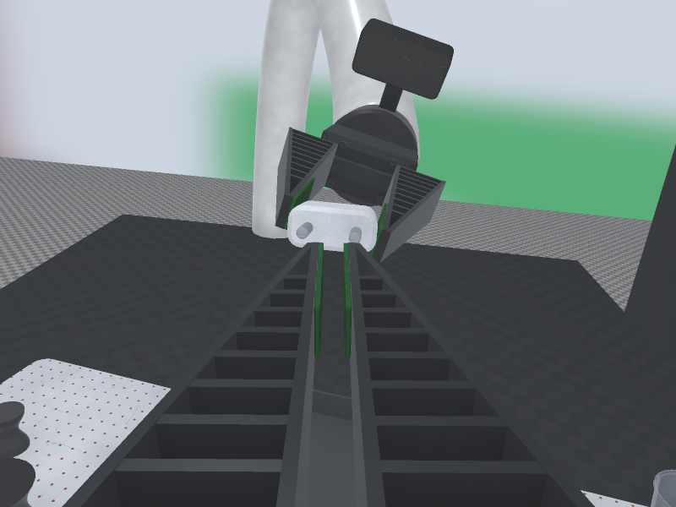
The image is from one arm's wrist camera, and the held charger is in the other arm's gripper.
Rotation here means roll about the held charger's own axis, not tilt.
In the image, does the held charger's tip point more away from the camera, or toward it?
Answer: toward
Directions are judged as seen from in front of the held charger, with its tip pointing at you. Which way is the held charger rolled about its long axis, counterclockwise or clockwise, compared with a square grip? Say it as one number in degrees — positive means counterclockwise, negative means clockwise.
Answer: 14
